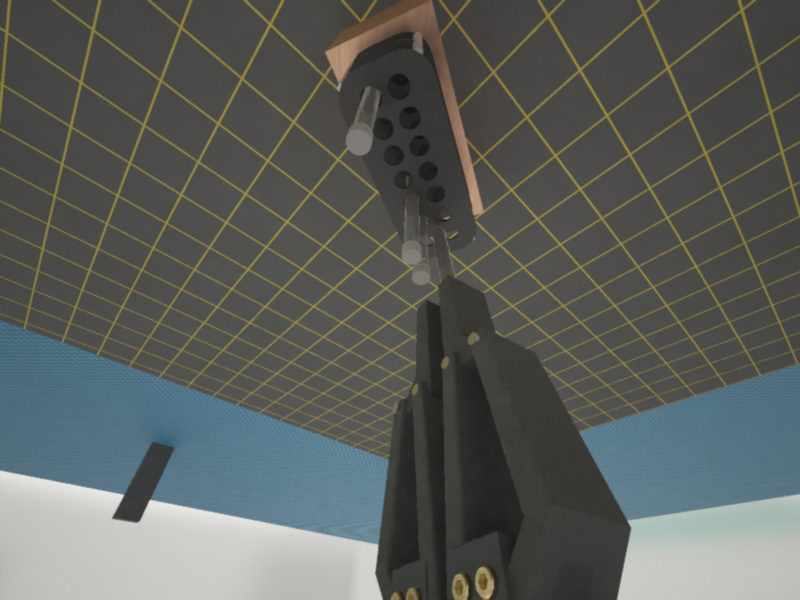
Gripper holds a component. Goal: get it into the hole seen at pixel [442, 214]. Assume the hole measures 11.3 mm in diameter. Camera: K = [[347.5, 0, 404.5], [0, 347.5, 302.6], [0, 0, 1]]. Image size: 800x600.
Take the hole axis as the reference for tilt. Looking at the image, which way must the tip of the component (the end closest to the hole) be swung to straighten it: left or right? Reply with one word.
right
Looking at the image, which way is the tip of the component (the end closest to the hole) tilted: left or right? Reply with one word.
left
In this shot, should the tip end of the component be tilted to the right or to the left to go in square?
It should be tilted to the right.
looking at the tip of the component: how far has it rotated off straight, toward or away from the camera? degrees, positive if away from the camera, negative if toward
+3°
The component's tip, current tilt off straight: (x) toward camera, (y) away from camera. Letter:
y
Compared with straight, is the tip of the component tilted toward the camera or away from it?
The tip is tilted 3° away from the camera.
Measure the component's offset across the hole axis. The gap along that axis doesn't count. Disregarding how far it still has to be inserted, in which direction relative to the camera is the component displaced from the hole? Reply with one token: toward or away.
away
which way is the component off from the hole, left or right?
left
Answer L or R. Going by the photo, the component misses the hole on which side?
L
